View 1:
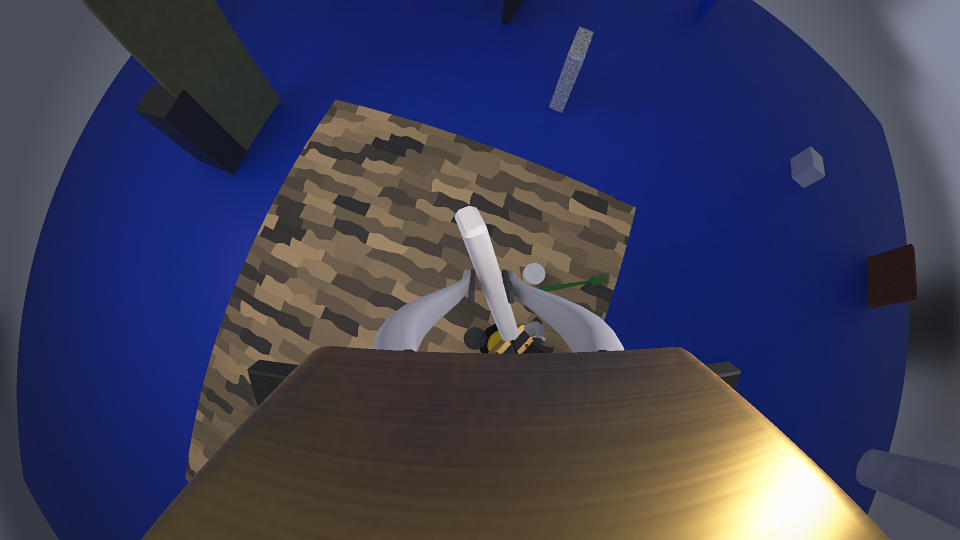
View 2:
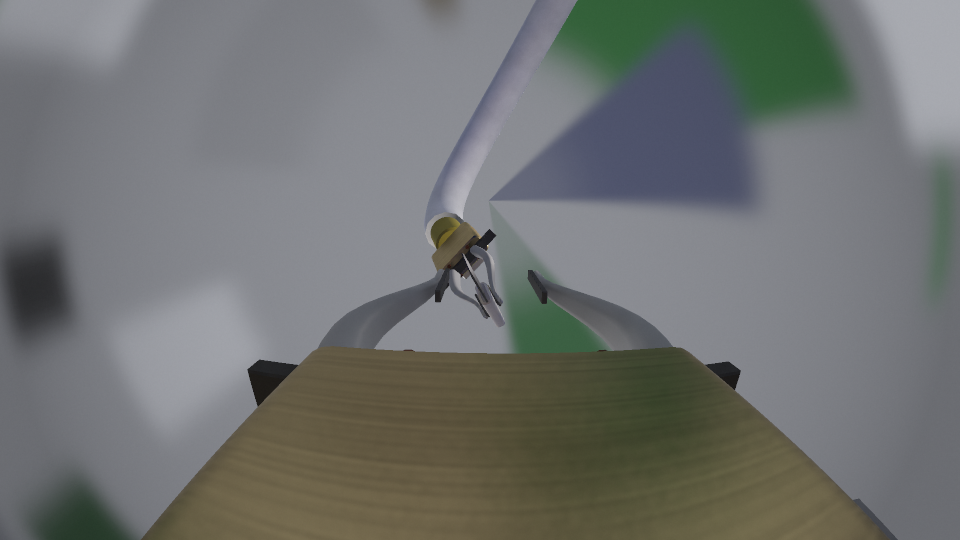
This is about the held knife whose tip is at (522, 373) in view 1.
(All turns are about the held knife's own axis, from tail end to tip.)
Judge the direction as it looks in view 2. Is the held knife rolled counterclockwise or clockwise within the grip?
Clockwise
